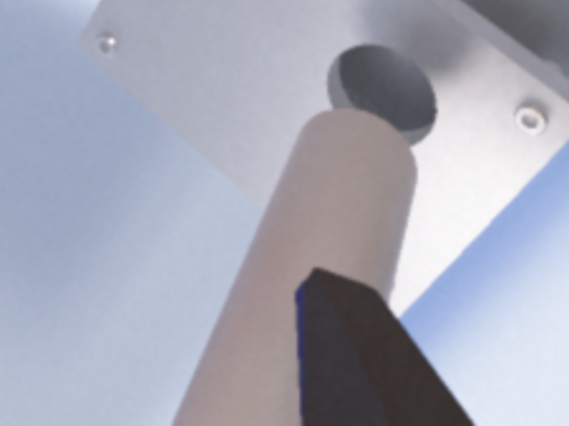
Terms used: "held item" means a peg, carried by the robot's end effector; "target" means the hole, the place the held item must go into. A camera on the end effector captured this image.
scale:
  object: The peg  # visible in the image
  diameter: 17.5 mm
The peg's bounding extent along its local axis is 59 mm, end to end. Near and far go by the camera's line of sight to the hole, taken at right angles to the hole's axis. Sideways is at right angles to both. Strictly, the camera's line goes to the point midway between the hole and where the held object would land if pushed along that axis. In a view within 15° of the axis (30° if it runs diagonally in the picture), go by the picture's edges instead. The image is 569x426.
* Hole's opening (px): (380, 96)
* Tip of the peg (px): (355, 163)
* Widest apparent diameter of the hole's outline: 120 px
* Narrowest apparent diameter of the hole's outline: 93 px
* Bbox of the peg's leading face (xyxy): [295, 108, 417, 217]
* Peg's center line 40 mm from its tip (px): (282, 382)
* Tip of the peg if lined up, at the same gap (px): (343, 153)

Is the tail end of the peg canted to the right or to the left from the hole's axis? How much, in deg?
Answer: Right, 8°

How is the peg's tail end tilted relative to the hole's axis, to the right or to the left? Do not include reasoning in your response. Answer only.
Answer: Right

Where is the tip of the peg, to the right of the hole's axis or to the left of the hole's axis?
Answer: Right
